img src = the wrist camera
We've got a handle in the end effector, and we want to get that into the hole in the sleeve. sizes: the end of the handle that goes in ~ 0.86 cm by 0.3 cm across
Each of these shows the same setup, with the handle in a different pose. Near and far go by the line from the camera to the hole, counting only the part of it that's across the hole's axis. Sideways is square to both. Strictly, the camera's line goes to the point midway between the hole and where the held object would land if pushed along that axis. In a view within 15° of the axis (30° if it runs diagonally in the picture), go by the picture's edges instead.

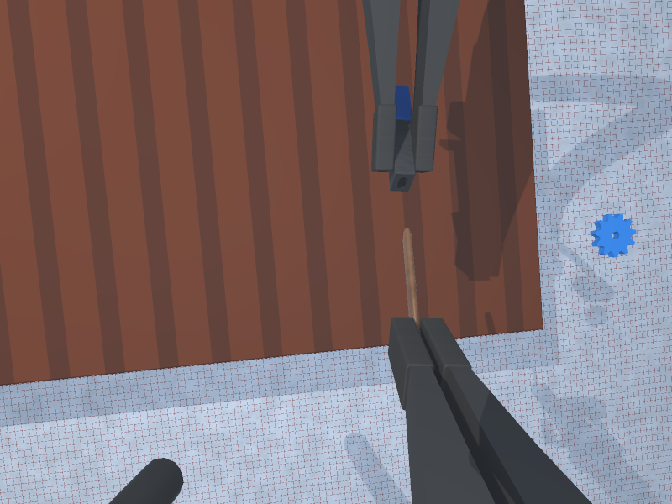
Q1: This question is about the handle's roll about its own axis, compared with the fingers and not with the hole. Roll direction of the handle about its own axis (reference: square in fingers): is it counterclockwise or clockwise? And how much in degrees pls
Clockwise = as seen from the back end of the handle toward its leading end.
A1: 0°
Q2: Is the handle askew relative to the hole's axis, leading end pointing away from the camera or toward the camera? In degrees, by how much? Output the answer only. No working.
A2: 0°
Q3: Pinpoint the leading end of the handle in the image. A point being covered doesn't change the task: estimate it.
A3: x=406, y=229
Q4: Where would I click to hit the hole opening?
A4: x=402, y=183
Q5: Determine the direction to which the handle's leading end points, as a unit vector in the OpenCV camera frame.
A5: [0.01, -0.92, 0.39]

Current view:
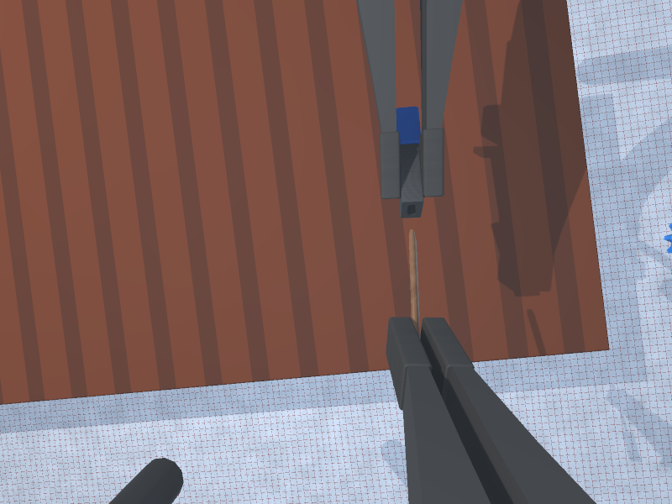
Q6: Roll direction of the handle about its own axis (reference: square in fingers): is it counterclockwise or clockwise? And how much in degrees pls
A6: Counterclockwise, 21°
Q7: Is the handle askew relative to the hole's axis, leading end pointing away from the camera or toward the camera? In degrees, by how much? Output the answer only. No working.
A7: Away, 1°
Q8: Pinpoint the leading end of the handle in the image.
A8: x=412, y=231
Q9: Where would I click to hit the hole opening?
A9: x=411, y=210
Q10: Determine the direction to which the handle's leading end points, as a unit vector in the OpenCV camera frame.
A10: [0.07, -0.90, 0.42]

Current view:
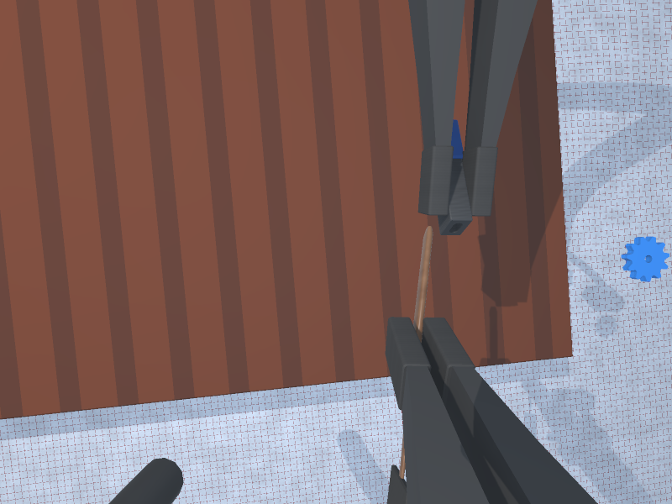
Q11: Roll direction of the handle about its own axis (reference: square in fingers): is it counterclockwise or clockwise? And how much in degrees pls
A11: Counterclockwise, 1°
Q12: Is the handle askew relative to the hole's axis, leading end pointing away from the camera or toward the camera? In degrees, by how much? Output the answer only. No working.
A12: Toward, 2°
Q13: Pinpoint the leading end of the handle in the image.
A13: x=428, y=228
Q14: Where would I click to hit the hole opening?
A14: x=455, y=228
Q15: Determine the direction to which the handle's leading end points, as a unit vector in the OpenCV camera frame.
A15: [0.19, -0.93, 0.30]

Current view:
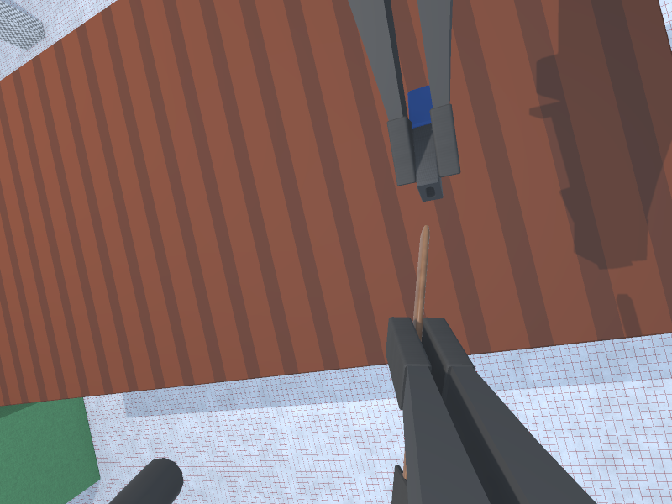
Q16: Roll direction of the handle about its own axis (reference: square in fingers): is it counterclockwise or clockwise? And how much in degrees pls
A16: 0°
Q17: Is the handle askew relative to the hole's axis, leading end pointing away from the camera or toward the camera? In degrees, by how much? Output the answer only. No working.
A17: Toward, 2°
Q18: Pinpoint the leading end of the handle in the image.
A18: x=425, y=227
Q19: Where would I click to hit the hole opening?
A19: x=430, y=192
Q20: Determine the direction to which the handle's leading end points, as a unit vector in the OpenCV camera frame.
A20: [0.16, -0.94, 0.30]

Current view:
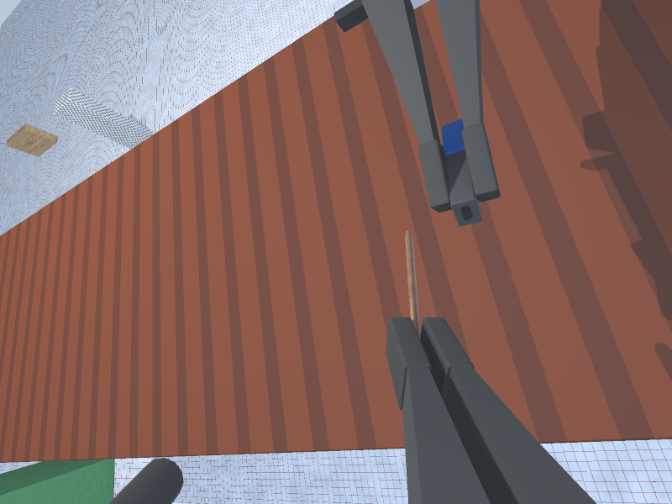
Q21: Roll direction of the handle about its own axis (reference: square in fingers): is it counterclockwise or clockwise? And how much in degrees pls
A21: Counterclockwise, 23°
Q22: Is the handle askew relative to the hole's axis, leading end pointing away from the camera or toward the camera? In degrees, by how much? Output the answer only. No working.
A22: Toward, 11°
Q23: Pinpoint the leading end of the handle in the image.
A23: x=408, y=232
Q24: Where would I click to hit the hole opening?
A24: x=466, y=213
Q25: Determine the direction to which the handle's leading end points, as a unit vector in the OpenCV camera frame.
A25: [0.04, -0.89, 0.45]

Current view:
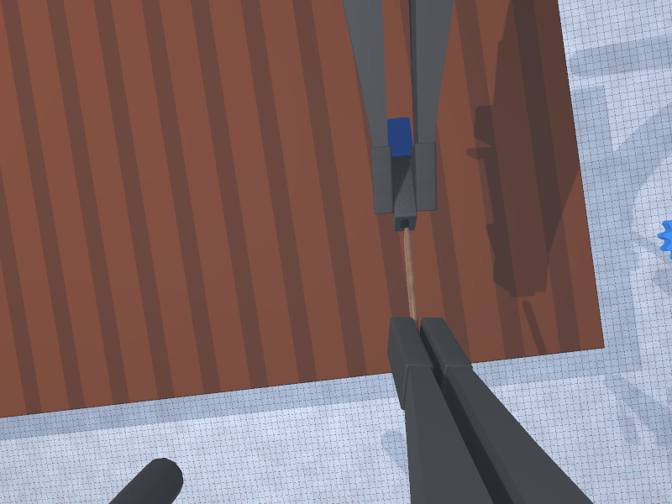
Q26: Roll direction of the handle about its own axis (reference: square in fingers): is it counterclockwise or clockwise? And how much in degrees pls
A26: Counterclockwise, 9°
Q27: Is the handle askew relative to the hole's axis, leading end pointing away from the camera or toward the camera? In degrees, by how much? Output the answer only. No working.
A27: 0°
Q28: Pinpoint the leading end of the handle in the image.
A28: x=406, y=229
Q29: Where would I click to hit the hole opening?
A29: x=405, y=224
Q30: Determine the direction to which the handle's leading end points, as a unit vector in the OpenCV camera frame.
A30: [0.01, -0.92, 0.39]

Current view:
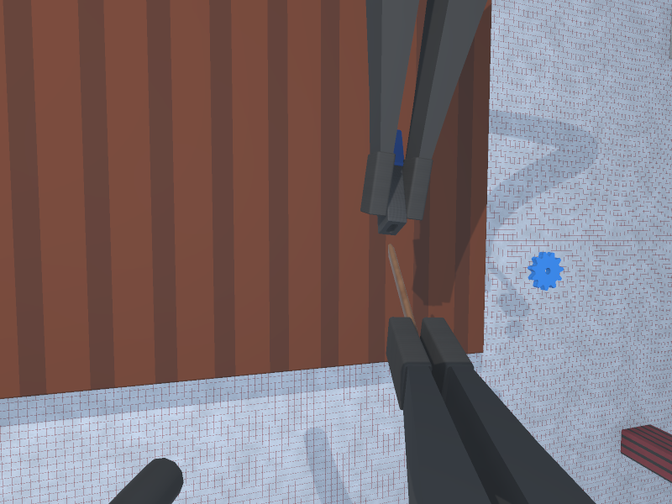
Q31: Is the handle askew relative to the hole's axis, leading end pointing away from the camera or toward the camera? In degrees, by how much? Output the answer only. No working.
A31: Away, 16°
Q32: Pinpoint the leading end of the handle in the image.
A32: x=389, y=246
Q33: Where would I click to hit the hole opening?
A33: x=392, y=228
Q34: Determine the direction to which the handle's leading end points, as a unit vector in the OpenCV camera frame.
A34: [-0.10, -0.75, 0.65]

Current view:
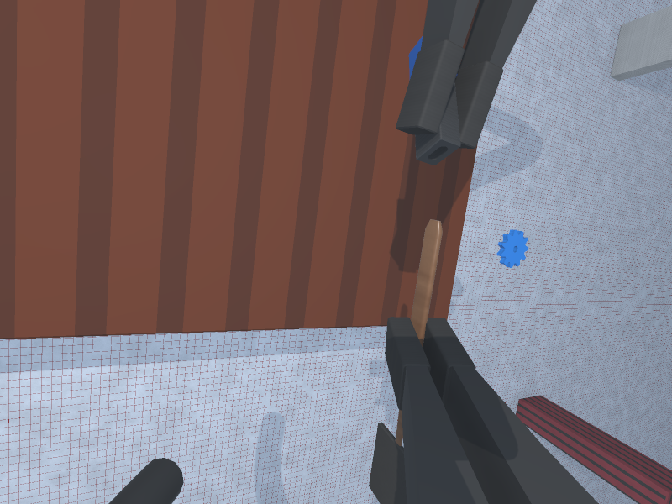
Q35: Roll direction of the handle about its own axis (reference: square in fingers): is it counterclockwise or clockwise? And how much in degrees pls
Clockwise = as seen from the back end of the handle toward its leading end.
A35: Clockwise, 26°
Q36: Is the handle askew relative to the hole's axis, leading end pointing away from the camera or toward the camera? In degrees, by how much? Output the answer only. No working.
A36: Toward, 28°
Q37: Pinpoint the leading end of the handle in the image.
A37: x=435, y=220
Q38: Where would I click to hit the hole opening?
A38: x=437, y=153
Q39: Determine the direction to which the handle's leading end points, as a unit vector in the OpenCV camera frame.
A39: [0.10, -0.97, -0.20]
